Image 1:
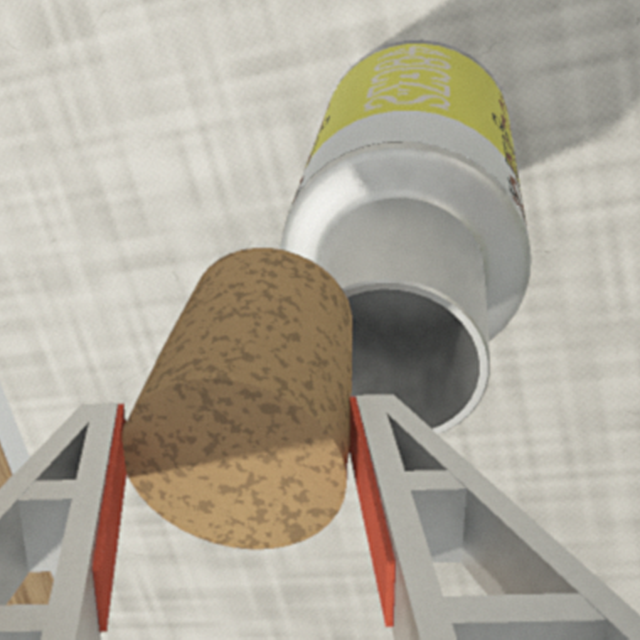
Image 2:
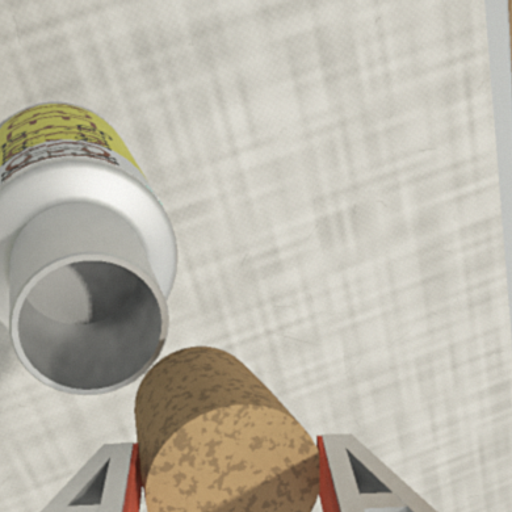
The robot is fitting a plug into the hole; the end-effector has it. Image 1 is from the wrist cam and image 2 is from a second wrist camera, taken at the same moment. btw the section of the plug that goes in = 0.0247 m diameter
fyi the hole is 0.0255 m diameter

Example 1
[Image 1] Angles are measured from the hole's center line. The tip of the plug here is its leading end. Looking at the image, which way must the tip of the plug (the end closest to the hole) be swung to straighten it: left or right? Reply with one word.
right

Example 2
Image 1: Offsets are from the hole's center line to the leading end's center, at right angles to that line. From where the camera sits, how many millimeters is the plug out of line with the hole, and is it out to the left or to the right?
18 mm, to the left

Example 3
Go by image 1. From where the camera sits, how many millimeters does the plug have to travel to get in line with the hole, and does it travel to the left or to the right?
18 mm, to the right

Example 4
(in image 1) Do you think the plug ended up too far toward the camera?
Yes

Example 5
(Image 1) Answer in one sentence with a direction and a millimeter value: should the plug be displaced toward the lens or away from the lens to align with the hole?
It should be displaced 10 mm away from the lens.

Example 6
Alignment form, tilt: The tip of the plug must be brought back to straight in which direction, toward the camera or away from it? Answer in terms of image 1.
The tip must be brought back 6.3° away from the camera.

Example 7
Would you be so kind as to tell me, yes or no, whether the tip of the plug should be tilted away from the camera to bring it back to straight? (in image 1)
Yes
